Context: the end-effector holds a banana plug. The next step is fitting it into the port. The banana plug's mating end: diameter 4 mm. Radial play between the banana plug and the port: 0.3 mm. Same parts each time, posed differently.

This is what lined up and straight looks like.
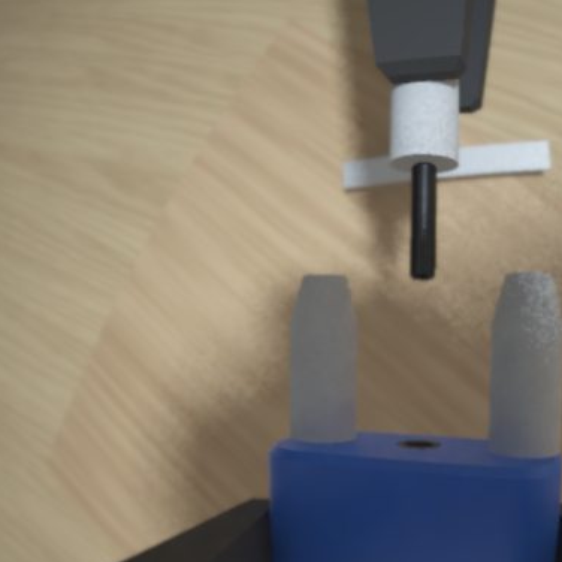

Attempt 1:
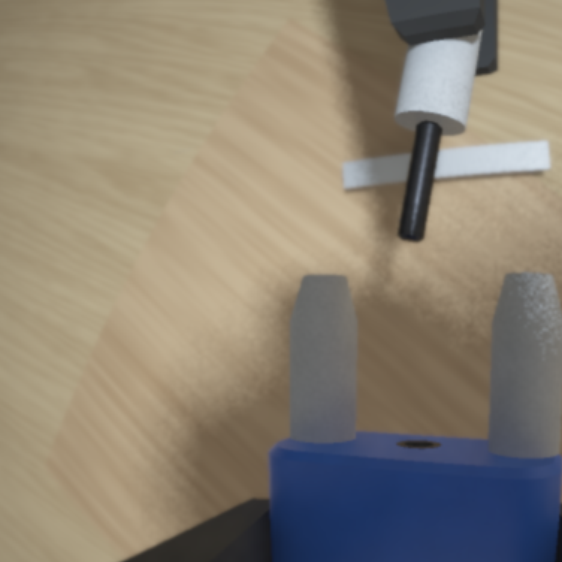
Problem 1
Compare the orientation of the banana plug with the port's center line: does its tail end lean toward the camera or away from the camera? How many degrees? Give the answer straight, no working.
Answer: toward, 2 deg
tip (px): (409, 240)
